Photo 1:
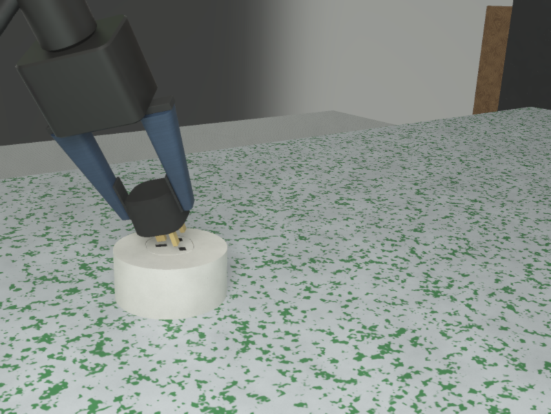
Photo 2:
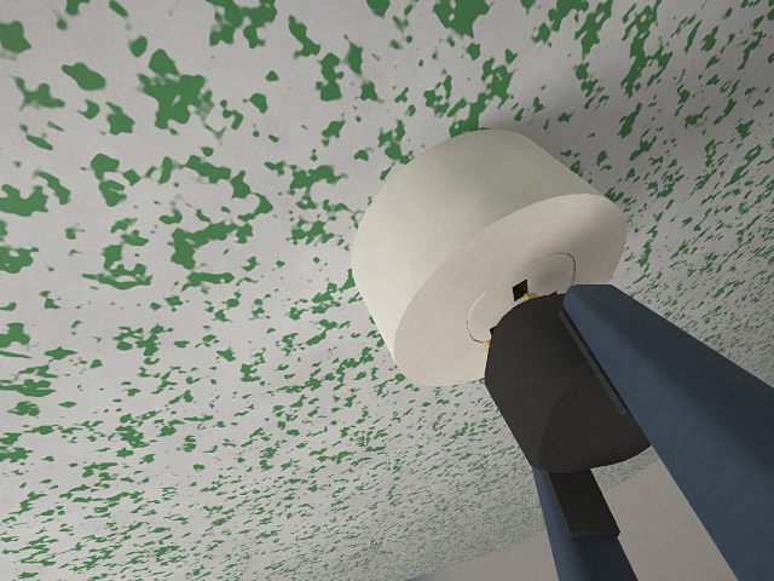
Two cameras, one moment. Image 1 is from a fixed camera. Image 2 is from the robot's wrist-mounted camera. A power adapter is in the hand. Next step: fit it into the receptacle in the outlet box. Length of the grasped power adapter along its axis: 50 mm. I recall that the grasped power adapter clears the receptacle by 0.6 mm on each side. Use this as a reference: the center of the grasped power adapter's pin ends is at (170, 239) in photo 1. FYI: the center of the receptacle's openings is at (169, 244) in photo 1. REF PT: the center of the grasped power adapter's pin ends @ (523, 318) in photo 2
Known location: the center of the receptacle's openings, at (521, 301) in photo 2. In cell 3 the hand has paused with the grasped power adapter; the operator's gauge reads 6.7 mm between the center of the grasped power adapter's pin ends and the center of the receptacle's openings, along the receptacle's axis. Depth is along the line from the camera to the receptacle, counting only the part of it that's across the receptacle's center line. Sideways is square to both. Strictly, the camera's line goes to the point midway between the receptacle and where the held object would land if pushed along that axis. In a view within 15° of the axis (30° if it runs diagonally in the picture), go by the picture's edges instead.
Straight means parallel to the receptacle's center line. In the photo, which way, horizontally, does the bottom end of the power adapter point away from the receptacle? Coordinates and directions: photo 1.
Right
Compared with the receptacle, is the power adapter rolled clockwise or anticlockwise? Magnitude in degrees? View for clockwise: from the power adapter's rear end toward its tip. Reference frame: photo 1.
25 degrees clockwise
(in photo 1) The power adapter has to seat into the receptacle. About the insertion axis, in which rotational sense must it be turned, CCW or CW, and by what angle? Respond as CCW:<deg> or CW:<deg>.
CCW:25
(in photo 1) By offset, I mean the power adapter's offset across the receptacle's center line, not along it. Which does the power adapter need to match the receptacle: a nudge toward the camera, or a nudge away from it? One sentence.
It needs a nudge away from the camera.
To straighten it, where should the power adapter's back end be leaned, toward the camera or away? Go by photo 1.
It should be leaned away from the camera.
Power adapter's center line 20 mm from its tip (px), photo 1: (162, 219)
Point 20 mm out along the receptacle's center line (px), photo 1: (169, 223)
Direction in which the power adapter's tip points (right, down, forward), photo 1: [0.25, 0.86, 0.45]
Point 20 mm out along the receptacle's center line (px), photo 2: (555, 340)
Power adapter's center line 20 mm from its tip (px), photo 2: (552, 353)
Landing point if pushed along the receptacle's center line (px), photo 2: (513, 306)
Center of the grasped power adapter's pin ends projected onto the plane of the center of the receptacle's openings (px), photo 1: (170, 246)
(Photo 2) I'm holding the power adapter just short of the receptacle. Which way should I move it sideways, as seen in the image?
Right.
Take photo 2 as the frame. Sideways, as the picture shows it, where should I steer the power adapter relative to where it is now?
Further right
